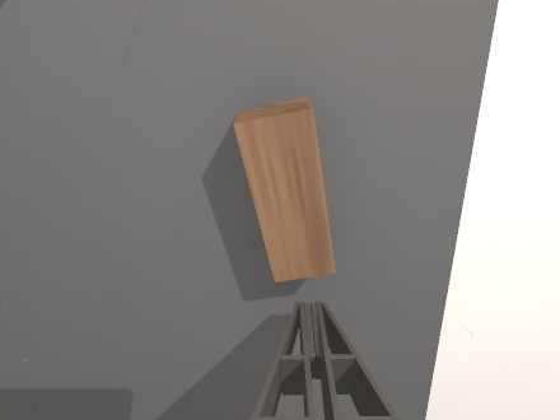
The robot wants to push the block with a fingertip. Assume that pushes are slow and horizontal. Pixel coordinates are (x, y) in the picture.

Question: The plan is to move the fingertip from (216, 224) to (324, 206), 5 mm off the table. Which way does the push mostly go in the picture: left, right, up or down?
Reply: right

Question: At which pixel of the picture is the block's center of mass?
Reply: (290, 197)

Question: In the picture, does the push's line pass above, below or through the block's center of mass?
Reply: Below it

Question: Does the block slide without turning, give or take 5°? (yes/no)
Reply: no
